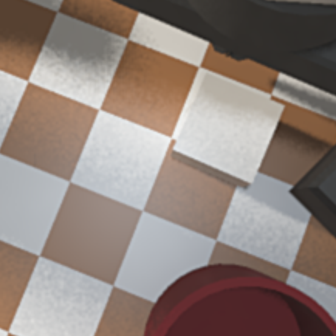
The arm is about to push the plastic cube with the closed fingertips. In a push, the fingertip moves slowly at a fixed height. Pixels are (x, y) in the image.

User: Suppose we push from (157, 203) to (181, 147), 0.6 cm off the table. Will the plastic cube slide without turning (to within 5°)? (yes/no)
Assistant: no
